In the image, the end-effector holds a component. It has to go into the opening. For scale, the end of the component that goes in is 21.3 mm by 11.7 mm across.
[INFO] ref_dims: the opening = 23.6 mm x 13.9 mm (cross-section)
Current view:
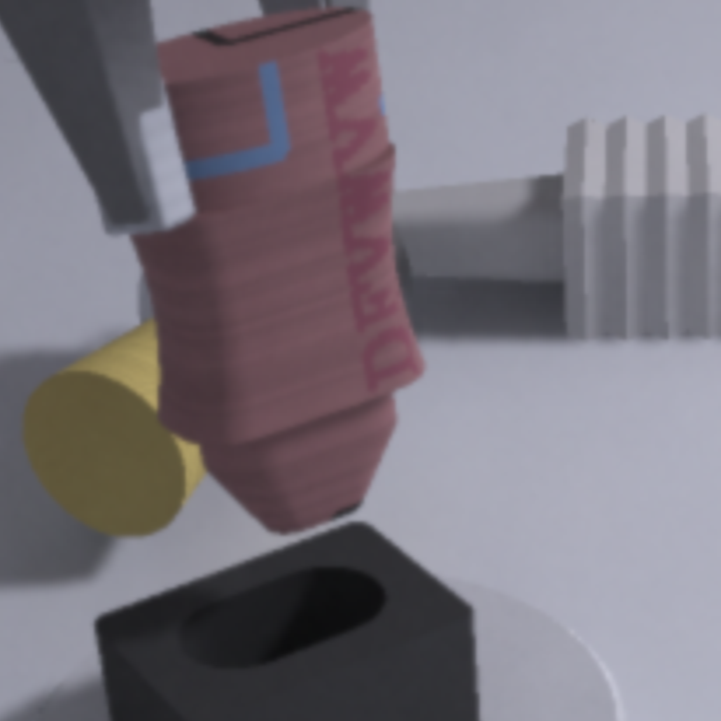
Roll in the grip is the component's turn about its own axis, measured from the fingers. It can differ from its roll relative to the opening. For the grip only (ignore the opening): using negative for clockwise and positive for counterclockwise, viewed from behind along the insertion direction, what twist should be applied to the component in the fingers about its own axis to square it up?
31°

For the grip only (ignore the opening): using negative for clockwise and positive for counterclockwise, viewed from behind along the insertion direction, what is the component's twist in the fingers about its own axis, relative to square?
-31°

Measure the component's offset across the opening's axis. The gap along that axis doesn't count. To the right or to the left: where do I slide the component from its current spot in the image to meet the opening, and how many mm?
To the left, 4.4 mm

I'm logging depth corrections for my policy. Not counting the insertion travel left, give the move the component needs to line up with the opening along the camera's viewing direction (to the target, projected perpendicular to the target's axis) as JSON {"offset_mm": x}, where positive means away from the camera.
{"offset_mm": -2.3}

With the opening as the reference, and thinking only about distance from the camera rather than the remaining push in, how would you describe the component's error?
Further from the camera than the target

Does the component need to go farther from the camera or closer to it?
Closer to the camera, by 2.3 mm.

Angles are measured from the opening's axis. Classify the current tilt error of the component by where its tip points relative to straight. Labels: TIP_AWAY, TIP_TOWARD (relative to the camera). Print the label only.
TIP_TOWARD

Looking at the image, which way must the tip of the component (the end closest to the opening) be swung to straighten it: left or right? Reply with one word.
left

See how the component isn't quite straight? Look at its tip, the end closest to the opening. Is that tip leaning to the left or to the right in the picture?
Right
